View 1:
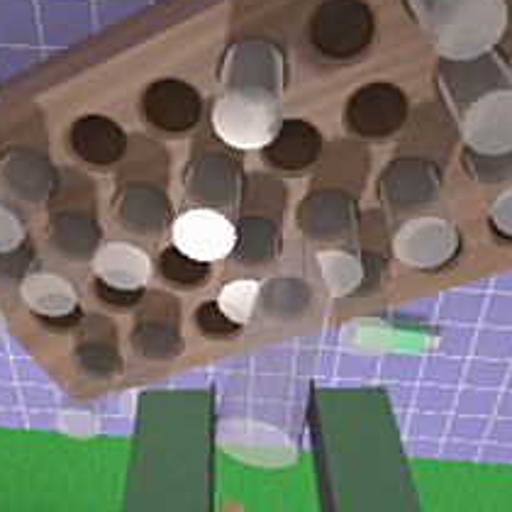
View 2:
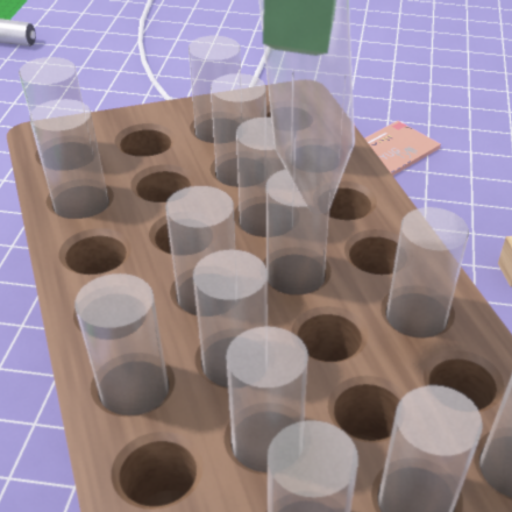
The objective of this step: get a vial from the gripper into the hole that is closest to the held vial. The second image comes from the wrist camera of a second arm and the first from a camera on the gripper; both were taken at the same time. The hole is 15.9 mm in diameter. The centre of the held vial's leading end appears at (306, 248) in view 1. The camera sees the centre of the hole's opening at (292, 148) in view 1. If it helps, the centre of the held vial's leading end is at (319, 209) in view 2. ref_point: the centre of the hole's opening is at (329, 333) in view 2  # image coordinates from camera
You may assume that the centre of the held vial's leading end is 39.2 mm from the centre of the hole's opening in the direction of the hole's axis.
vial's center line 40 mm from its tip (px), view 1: (265, 403)
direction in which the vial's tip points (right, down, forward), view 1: [0.26, -0.65, 0.72]
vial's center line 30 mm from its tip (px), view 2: (307, 55)
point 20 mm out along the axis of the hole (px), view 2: (334, 272)
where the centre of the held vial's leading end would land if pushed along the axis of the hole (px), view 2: (311, 341)
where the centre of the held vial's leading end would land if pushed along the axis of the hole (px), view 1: (303, 161)
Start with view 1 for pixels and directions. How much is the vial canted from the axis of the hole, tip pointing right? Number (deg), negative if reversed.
11.5
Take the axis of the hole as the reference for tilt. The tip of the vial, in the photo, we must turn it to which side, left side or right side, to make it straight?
left
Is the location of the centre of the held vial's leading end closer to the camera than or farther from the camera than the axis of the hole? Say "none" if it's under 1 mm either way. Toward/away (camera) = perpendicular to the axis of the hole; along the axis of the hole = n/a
farther
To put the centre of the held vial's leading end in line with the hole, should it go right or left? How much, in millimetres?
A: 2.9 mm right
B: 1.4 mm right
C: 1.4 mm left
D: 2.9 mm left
D
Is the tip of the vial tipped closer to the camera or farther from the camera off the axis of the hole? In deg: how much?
closer, 7.1°
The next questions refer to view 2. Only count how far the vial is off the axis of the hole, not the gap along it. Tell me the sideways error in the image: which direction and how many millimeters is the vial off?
Left, 4.2 mm
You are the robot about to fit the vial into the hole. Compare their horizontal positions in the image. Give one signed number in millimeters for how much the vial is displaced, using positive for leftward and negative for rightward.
+4.2 mm
